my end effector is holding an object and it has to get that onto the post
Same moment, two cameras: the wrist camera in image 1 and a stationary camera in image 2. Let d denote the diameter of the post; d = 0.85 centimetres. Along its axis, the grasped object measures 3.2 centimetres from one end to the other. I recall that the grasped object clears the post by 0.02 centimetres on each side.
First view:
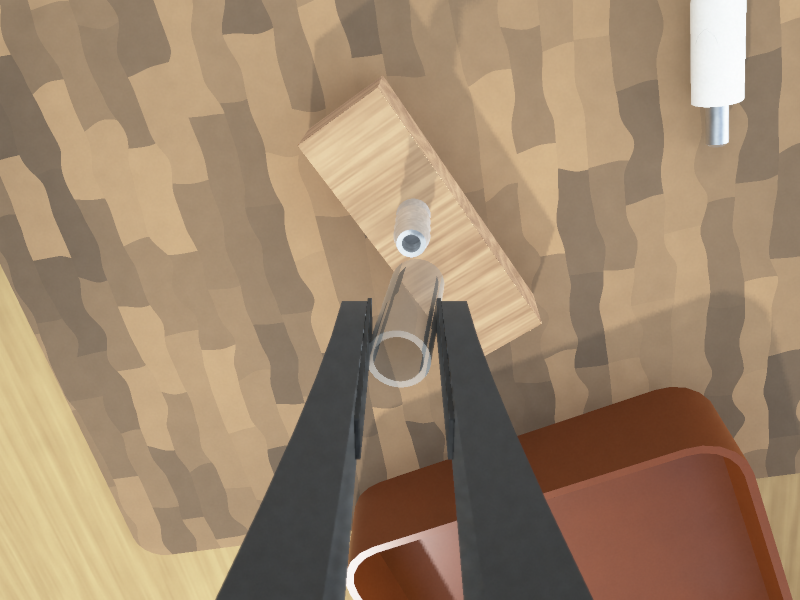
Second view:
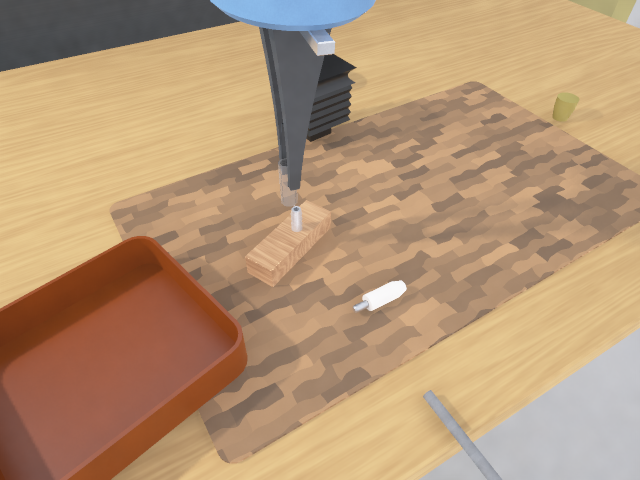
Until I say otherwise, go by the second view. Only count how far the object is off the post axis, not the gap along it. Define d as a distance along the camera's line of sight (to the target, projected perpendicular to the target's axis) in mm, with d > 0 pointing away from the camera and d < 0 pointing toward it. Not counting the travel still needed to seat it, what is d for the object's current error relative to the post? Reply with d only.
-3.0
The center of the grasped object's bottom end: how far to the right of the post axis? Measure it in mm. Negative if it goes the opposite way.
-4.5
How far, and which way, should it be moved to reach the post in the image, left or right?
4.5 mm right
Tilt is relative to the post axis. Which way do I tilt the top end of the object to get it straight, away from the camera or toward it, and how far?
Toward the camera, 5 degrees
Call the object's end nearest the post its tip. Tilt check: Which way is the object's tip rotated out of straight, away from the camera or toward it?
The tip is rotated 5° toward the camera.
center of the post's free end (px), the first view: (411, 243)
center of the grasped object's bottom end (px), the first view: (417, 283)
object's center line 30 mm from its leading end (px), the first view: (399, 353)
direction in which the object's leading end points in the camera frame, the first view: [0.12, -0.43, 0.89]
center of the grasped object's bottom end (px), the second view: (289, 201)
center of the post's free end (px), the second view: (296, 209)
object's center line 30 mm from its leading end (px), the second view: (286, 165)
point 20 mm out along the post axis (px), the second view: (295, 187)
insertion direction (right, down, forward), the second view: [-0.01, 0.69, 0.72]
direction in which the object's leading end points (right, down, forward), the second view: [0.02, 0.75, 0.66]
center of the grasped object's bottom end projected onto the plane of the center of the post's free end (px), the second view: (290, 212)
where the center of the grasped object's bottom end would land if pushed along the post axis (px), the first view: (418, 264)
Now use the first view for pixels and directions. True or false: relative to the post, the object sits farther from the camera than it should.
True
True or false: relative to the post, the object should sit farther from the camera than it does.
False
